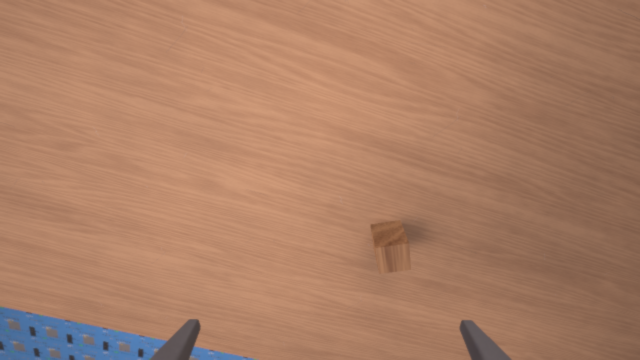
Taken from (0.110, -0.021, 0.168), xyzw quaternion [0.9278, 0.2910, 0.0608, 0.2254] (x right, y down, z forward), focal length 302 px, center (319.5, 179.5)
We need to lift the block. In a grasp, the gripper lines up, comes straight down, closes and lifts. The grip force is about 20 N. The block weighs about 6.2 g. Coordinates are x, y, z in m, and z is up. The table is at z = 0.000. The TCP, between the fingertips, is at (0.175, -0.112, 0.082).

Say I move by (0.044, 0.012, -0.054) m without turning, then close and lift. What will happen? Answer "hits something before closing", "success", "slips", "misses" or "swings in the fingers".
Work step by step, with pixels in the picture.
Open fingertips: (307, 263) and (490, 263)
Their height above the table: 0.028 m
Way in: clear.
Between the pads: nothing. They close 0.004 m short of it.
Answer: misses
